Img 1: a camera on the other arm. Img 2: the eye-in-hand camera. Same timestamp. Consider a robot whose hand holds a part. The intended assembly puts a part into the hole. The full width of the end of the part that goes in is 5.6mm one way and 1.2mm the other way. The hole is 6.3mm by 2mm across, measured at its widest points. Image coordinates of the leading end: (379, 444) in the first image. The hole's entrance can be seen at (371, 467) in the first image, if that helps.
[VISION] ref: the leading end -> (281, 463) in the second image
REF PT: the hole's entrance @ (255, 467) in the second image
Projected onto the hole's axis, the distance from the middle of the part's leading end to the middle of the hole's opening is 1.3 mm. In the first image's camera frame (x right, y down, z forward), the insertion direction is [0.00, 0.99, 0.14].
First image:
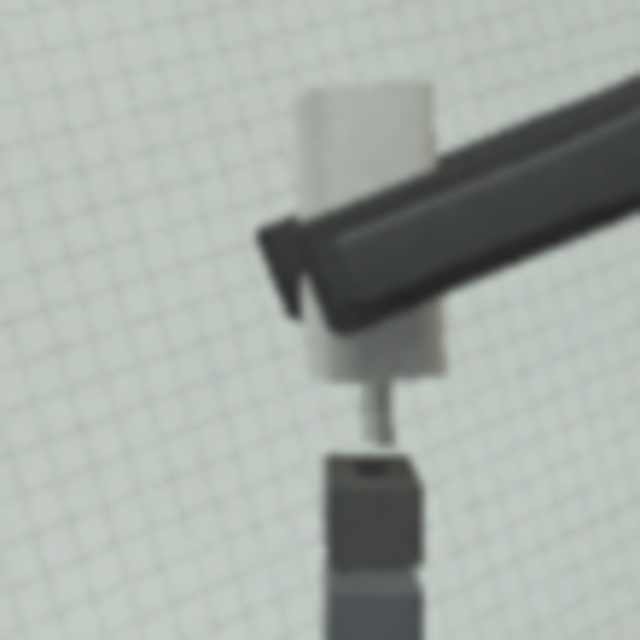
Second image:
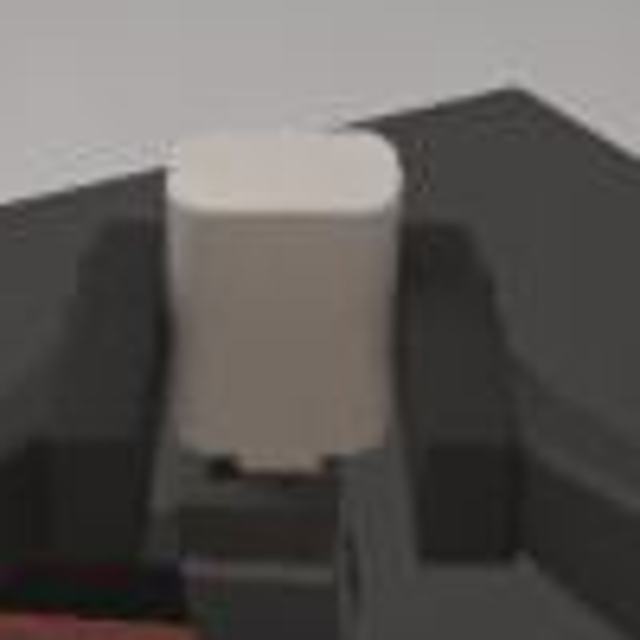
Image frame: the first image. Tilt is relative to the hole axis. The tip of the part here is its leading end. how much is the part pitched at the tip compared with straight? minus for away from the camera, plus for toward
+4.2°
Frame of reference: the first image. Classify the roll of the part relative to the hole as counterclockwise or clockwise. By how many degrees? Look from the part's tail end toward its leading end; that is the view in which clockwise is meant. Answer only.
7.5° counterclockwise
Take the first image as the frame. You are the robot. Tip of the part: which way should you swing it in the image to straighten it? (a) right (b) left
b
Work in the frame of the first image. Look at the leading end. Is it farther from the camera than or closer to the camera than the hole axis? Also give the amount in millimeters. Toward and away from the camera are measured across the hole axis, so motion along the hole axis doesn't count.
2.0 mm farther
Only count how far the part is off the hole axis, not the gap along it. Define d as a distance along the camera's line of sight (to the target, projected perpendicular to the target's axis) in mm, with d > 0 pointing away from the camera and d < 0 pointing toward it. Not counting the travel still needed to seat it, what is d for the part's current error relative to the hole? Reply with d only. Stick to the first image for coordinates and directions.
2.0
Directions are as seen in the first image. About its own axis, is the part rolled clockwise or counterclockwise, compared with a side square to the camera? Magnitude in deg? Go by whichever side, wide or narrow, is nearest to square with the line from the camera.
Unclear from this view: somewhere between 3.0° clockwise and 33.0° counterclockwise. A closer look or another angle would help.
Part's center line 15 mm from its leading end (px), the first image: (367, 238)
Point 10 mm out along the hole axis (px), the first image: (370, 329)
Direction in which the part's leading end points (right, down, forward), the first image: [0.06, 1.00, 0.06]
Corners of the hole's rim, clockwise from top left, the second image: (213, 455), (301, 458), (298, 479), (209, 476)
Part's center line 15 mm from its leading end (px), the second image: (282, 298)
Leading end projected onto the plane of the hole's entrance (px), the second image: (282, 476)
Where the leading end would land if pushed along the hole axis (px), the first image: (379, 461)
